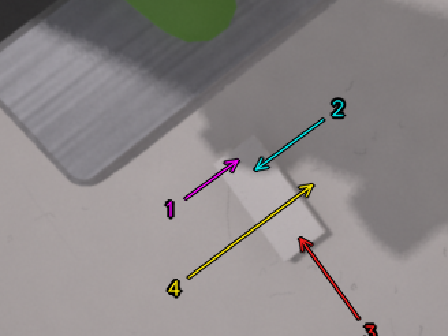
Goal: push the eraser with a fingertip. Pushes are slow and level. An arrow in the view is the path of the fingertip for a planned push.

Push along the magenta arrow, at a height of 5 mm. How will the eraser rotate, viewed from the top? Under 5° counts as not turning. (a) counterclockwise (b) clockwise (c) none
b
